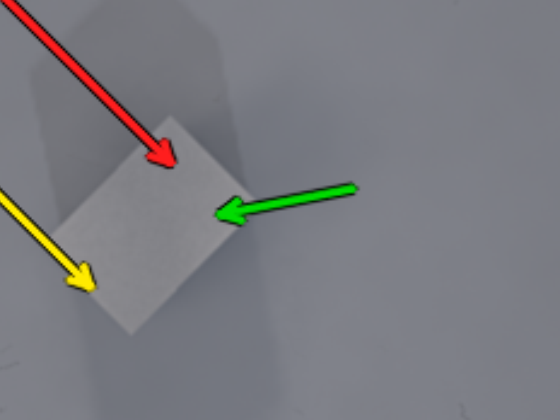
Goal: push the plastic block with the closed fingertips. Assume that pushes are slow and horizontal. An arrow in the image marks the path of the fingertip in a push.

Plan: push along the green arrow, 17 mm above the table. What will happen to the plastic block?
It slides along with almost no turn.
